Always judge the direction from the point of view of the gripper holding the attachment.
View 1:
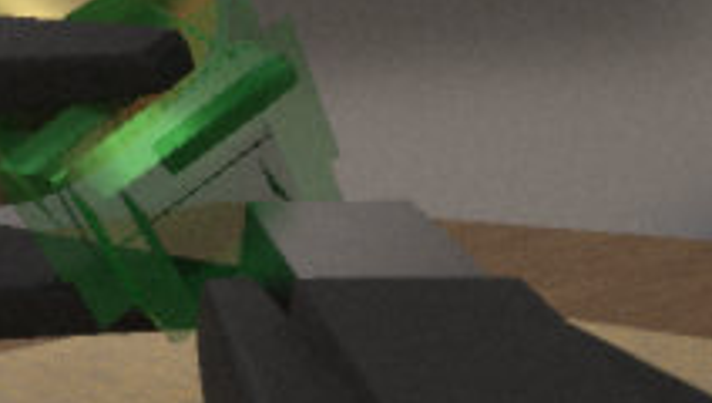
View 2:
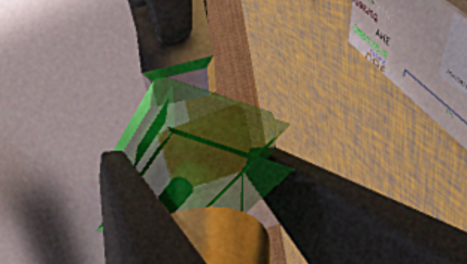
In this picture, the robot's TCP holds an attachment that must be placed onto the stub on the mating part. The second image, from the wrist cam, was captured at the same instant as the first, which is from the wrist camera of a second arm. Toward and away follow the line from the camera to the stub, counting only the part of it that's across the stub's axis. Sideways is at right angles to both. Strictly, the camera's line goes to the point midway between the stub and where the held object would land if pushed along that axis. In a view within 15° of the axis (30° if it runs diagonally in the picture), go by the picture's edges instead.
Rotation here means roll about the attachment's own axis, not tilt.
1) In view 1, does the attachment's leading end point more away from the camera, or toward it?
toward
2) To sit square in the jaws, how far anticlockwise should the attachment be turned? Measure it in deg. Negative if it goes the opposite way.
13
